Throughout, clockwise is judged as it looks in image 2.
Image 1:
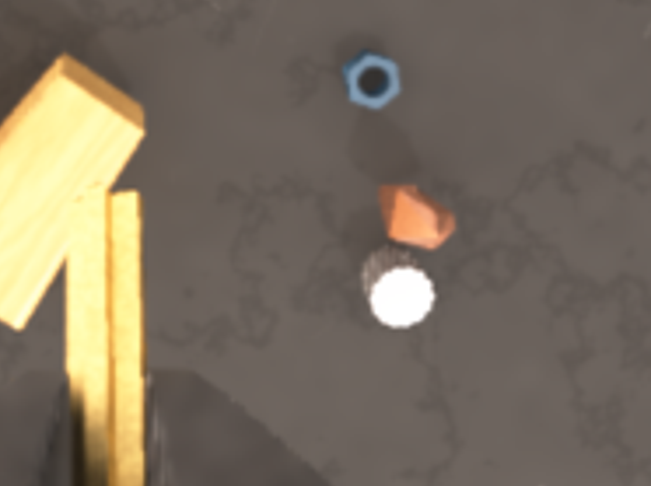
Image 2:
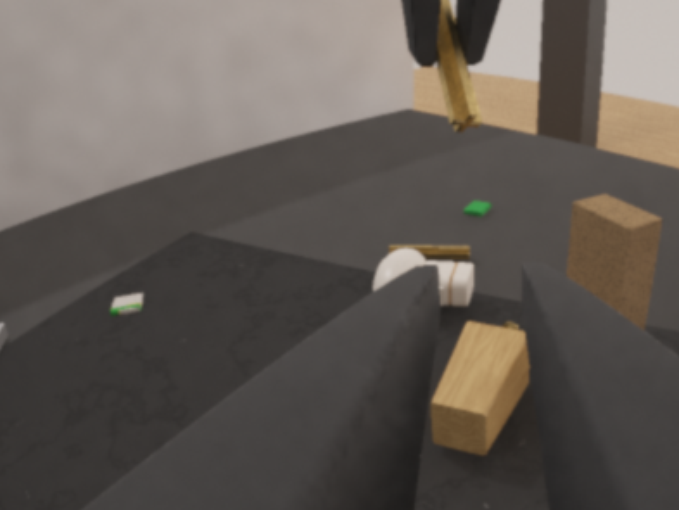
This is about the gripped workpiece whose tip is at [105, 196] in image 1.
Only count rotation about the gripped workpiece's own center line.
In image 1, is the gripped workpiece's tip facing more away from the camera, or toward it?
away

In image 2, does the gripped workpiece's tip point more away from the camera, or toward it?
toward

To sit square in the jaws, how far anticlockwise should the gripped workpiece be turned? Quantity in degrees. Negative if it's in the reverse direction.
17

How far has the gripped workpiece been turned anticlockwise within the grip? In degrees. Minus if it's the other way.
-17
